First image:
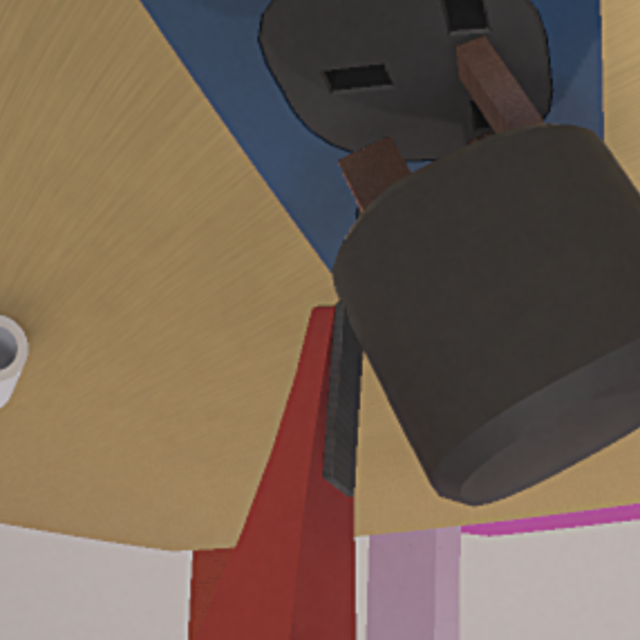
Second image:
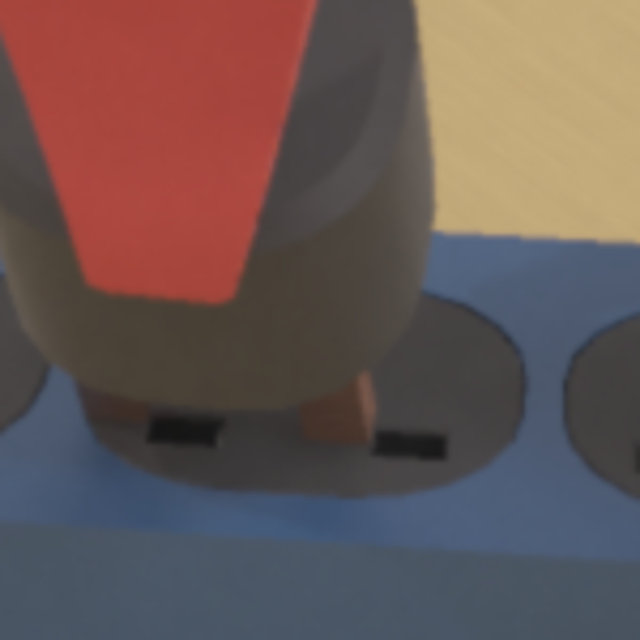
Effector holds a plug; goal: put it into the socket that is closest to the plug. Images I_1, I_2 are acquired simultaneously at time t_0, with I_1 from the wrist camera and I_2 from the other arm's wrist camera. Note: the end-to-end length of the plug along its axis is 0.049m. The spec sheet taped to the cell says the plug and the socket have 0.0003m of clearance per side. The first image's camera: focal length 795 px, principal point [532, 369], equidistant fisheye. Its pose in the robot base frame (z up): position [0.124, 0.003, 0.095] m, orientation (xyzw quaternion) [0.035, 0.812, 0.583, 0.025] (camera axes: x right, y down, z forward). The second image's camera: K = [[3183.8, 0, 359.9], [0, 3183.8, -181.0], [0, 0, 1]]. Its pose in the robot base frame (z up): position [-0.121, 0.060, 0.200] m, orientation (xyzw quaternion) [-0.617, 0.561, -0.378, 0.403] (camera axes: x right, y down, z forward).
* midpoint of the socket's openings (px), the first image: [409, 74]
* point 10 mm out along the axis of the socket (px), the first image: [403, 132]
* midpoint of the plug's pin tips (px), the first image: [414, 131]
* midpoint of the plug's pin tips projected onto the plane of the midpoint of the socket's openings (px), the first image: [417, 100]
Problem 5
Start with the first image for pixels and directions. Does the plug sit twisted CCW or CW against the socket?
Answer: It sits twisted 5° CW.
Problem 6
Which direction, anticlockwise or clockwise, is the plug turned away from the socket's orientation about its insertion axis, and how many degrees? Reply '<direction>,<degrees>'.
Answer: clockwise,5
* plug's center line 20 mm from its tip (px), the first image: [478, 241]
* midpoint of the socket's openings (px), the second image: [305, 382]
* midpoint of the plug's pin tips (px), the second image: [246, 330]
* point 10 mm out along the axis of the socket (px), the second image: [306, 295]
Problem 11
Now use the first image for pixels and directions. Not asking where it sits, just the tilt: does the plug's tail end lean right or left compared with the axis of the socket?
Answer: right
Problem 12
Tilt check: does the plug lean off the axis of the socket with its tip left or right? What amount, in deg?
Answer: 28 deg left
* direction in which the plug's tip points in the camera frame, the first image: [-0.48, -0.84, 0.27]
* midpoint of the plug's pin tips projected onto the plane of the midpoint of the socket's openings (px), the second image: [246, 377]
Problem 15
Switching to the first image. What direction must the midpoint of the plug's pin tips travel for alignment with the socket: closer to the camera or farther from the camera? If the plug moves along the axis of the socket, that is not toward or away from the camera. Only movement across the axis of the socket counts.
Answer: closer
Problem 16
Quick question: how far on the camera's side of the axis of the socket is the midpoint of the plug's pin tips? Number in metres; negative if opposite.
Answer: -0.0058
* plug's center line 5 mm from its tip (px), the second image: [241, 304]
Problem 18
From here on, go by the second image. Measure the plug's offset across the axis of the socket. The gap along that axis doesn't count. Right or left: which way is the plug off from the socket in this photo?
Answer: It's off to the left.
